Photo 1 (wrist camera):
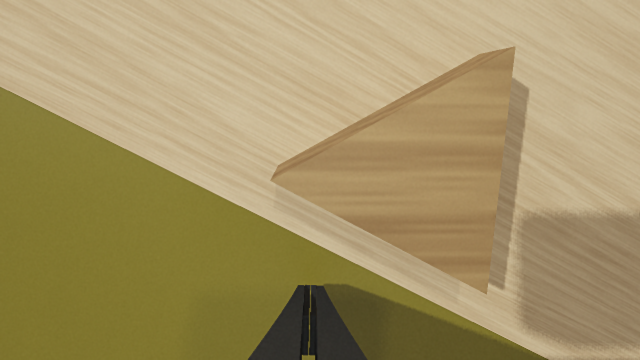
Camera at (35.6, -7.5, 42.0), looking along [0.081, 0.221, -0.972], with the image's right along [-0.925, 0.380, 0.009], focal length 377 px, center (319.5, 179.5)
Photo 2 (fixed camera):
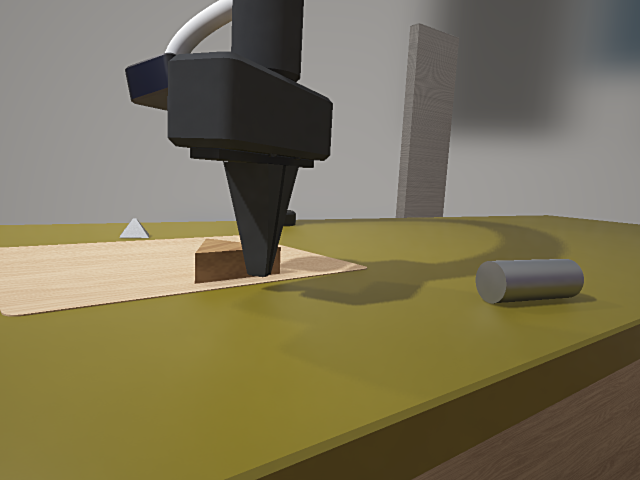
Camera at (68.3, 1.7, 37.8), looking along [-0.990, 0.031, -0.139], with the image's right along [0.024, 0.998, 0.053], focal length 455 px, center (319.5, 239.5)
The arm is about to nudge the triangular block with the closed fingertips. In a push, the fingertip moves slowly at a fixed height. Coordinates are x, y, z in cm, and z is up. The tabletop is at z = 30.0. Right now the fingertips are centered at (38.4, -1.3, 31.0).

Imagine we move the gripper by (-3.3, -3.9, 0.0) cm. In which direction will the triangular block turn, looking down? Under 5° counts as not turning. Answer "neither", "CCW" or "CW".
CW
